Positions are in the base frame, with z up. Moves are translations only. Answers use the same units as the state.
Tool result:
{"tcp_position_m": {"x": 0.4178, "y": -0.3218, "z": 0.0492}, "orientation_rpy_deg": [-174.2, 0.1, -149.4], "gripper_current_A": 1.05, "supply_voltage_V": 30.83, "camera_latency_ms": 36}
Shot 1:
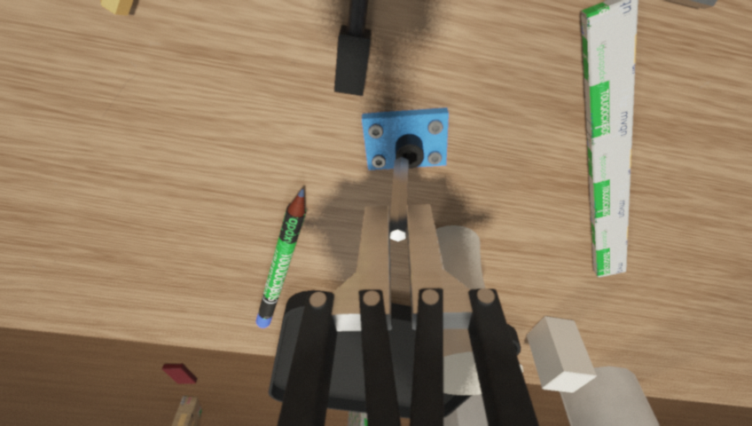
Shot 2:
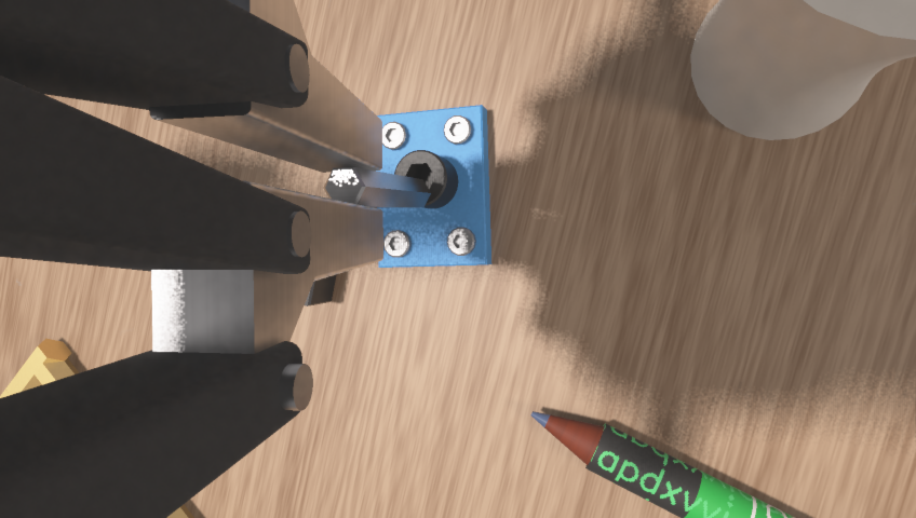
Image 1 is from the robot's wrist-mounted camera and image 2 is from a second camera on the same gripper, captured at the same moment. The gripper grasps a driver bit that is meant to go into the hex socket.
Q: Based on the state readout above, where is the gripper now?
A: {"x": 0.4178, "y": -0.3218, "z": 0.0492}
